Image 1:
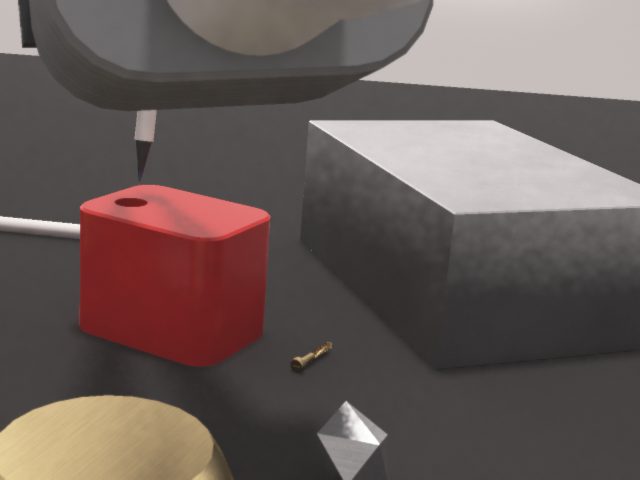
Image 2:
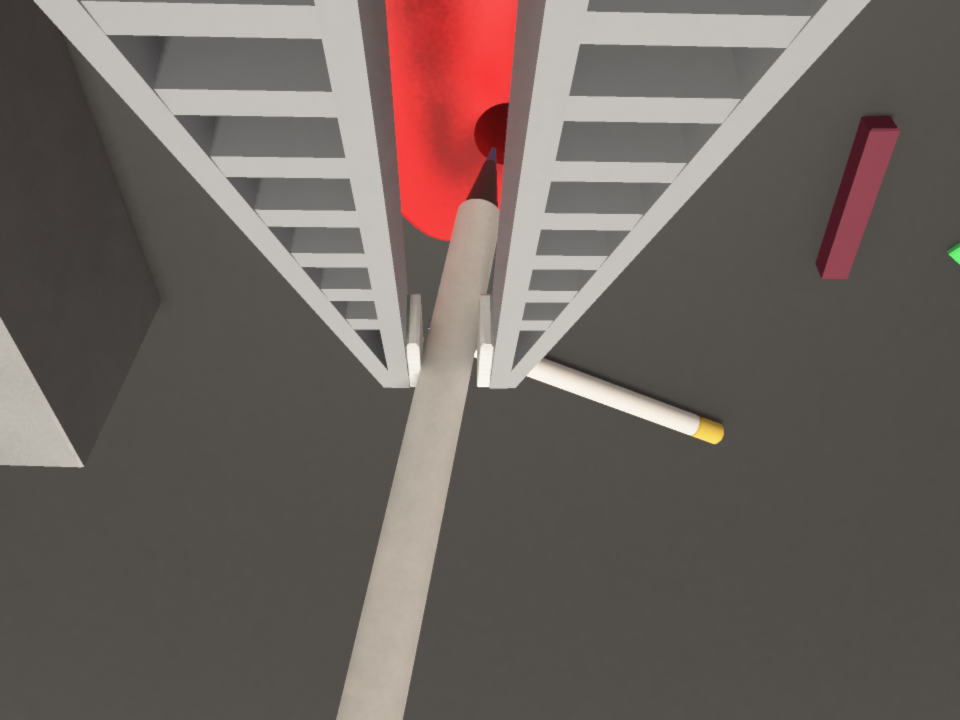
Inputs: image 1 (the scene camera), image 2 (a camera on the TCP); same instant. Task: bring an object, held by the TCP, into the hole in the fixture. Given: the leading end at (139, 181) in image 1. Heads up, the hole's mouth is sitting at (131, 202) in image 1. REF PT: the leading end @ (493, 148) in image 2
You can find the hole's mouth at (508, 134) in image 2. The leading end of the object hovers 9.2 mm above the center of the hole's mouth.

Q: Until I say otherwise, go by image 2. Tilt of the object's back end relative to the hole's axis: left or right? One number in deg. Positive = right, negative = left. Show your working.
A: Leading end at (493, 148)
50 mm back along its center line: (441, 387)
If it were straight, that would be at (484, 347)
The difference has a component of 43.6 px left
At about 7.24 px/mm, that's 43.6 / 7.24 = 6.0 mm
Its back end leans asin(6.0 / 50) = 7° that way, so its leading end points right
=> -7

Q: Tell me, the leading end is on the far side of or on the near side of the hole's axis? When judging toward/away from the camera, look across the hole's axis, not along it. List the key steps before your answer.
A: Image 2: leading end at (493, 148), hole at (508, 134)
Image 1: leading end at (139, 181), hole at (131, 202)
Let g be the gap along the axis, d the offset away from image 2's camera, and s the offset to the right in image 2
s ≈ -2.7 mm
In image 2 it looks 2.4 mm out along the axis: 0.5 g + 0.87 d + 0.01 s = 2.4
In image 1 it looks 8.3 mm out along the axis: 0.96 g + 0.28 d - 0.05 s = 8.3
Solving: g = 9.2 mm, d = -2.5 mm
=> Near side

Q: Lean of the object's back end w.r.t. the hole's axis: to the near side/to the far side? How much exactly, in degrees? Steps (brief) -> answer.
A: If it were straight, the object would be seen about 31° from end-on
It's seen about 43° from end-on
Its back end leans 43 - 31 = 12° to the far side, so its leading end points to the near side
=> Far side, 12°
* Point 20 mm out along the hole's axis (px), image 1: (132, 153)
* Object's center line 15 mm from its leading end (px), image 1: (143, 143)
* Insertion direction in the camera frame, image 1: [-0.08, 0.95, 0.31]
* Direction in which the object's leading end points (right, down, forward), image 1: [-0.12, 0.99, 0.09]
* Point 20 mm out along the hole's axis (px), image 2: (507, 195)
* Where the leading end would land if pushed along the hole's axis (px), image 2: (494, 122)
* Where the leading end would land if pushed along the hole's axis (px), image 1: (139, 204)
